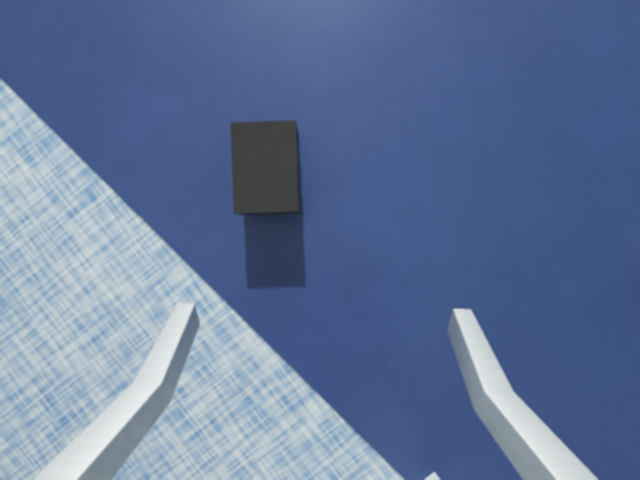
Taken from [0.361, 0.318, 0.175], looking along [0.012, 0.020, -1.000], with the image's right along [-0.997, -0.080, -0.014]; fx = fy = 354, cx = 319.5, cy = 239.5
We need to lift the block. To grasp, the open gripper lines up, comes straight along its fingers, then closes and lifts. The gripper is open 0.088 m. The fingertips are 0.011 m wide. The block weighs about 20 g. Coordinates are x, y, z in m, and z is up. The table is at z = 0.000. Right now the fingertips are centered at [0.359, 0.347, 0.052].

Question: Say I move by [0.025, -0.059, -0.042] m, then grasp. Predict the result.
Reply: It's held firmly, and lifts cleanly.

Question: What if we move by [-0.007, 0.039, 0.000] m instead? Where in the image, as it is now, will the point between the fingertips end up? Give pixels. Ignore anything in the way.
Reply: [333, 429]

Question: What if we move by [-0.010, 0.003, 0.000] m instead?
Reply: [350, 328]
